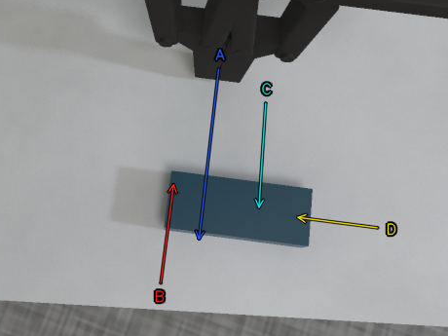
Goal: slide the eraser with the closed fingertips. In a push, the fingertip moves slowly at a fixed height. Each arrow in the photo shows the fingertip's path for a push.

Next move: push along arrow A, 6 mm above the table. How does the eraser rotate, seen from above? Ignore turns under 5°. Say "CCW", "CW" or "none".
CCW

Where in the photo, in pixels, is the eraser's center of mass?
(237, 209)

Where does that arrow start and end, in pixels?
From (218, 68) to (199, 239)
